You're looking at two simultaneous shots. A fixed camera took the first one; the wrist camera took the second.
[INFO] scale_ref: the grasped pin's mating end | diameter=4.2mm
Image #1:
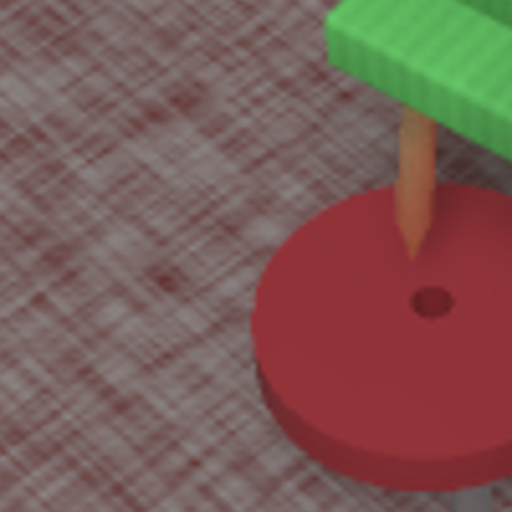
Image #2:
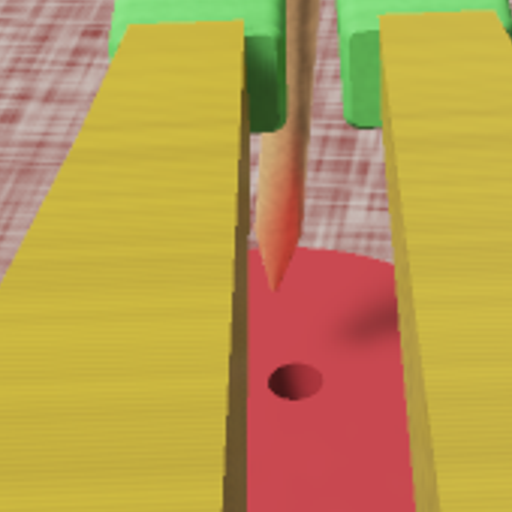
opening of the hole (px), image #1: [432, 302]
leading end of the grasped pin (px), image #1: [412, 256]
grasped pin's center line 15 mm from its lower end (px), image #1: [417, 165]
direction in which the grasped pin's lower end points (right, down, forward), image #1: [-0.01, 0.70, 0.72]
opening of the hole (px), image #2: [295, 381]
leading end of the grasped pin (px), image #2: [274, 289]
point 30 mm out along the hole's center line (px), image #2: [280, 97]
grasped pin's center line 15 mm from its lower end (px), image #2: [284, 146]
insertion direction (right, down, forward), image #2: [0.04, 0.91, 0.40]
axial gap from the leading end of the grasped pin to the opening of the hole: 9 mm
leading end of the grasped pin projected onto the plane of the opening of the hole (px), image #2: [279, 370]
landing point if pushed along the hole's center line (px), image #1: [414, 304]
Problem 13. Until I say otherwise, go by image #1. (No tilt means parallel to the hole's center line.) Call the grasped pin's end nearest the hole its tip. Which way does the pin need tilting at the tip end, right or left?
Right
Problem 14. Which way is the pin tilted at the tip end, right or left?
Left
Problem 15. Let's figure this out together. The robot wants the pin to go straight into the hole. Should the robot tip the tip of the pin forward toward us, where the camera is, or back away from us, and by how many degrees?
Back away from us, 5 degrees.
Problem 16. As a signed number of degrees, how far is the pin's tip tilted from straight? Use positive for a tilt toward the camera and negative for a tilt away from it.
+5°
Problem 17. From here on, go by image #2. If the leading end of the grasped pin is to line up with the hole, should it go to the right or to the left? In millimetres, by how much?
1 mm right
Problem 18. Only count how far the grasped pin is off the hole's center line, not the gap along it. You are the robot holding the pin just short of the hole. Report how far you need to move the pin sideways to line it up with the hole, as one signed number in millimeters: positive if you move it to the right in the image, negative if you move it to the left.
+1 mm
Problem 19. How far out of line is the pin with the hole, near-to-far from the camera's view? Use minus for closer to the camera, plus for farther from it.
+2 mm
